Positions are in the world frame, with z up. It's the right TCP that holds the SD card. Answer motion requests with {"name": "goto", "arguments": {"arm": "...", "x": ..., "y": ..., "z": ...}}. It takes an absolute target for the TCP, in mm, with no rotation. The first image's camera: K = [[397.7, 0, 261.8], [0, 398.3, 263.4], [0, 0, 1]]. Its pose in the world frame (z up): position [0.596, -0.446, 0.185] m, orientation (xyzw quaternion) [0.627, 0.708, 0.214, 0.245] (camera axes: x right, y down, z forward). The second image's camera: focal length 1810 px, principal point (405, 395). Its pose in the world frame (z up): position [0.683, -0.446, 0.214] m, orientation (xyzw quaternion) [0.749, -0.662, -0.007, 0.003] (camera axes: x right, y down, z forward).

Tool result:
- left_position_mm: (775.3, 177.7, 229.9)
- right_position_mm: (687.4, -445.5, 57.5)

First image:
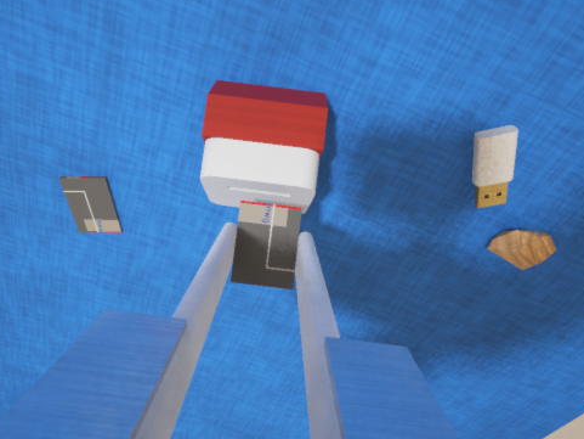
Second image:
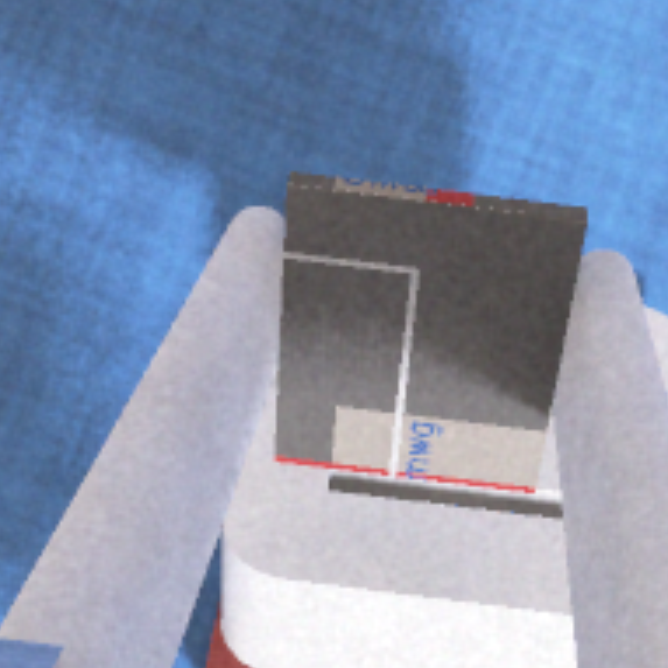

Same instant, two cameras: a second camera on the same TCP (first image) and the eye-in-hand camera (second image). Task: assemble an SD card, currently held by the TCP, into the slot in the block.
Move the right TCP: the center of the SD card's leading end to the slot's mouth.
{"name": "goto", "arguments": {"arm": "right", "x": 685.6, "y": -450.9, "z": 51.6}}
